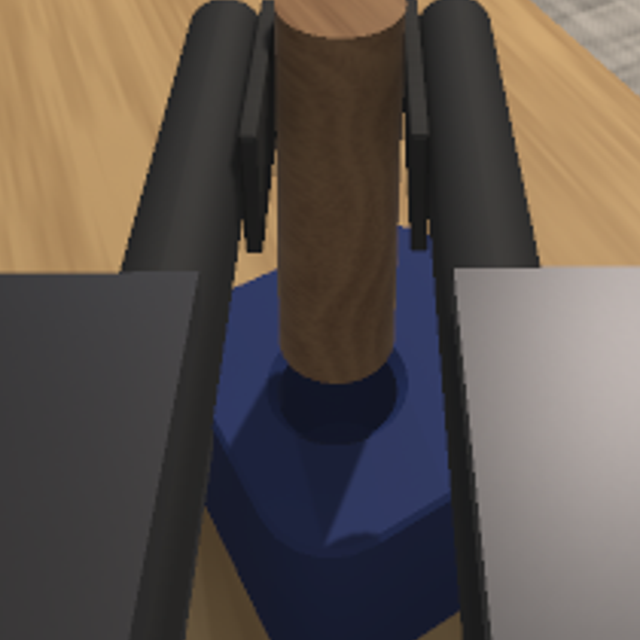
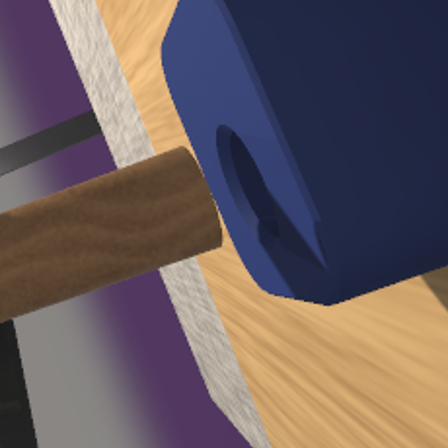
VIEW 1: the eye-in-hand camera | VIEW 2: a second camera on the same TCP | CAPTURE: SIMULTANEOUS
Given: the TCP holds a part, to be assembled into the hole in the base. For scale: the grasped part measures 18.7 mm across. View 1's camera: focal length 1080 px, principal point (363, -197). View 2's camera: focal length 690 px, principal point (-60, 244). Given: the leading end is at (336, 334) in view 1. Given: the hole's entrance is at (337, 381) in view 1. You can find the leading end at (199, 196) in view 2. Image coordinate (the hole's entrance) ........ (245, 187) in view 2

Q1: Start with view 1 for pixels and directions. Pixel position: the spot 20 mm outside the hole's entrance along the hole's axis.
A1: (334, 284)
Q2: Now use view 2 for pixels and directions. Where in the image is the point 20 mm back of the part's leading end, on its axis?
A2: (88, 236)
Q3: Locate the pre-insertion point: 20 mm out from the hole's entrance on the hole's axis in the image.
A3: (130, 232)
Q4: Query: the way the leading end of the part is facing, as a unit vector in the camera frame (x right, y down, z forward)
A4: [0.93, -0.34, -0.16]
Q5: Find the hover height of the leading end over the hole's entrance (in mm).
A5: 6.9
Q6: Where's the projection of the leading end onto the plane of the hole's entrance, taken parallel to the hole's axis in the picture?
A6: (238, 181)
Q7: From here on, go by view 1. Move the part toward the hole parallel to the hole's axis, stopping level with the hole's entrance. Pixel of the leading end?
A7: (337, 366)
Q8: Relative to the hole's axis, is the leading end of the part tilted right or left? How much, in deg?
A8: 2 degrees left
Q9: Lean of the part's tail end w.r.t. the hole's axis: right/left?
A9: Right
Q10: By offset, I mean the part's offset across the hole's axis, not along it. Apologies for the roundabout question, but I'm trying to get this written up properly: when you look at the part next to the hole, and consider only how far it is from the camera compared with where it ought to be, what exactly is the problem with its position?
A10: It's too far from the camera
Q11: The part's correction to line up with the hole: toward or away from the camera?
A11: Toward
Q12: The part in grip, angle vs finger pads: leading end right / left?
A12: Left
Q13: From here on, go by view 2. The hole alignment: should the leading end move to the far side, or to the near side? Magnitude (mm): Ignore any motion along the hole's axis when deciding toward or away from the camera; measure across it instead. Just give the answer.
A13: 2.5 mm to the near side
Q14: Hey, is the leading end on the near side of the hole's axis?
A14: No
